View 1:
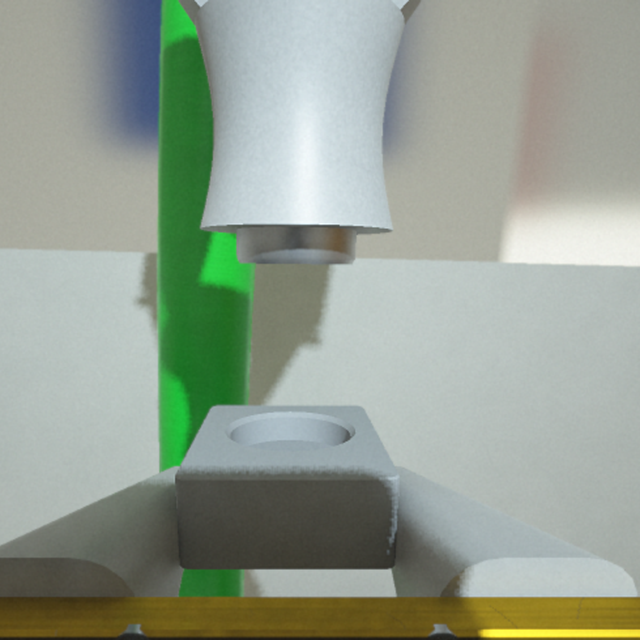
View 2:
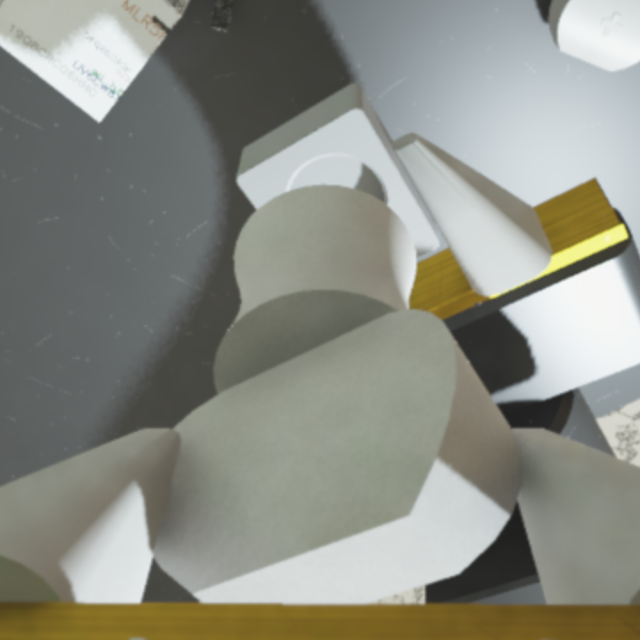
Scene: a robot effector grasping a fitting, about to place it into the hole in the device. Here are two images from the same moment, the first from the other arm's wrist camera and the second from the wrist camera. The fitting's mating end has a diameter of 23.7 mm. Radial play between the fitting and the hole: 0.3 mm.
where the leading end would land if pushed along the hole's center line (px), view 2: (326, 180)
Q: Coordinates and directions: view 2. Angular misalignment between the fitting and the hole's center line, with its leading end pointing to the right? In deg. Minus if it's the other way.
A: -1
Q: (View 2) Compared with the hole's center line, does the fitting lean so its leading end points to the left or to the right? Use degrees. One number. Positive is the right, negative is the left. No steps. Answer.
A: -1
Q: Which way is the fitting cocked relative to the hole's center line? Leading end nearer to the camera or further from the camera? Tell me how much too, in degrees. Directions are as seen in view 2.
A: 0 degrees
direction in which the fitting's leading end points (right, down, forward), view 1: [-0.01, 0.97, 0.24]
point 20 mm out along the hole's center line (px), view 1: (290, 330)
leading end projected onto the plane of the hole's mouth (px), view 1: (295, 420)
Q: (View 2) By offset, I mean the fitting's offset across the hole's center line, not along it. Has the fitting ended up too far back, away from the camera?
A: No
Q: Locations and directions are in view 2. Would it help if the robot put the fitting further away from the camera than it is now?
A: Yes
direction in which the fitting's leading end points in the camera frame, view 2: [0.01, -0.64, 0.77]
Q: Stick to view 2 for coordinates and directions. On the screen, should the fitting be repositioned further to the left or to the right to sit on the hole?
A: It should be repositioned further to the right.
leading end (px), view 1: (295, 263)
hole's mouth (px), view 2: (336, 202)
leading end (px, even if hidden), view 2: (325, 250)
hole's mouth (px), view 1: (290, 429)
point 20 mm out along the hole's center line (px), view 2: (336, 244)
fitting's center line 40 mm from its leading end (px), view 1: (299, 39)
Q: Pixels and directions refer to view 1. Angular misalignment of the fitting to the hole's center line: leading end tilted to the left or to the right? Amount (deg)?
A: left, 1 degree
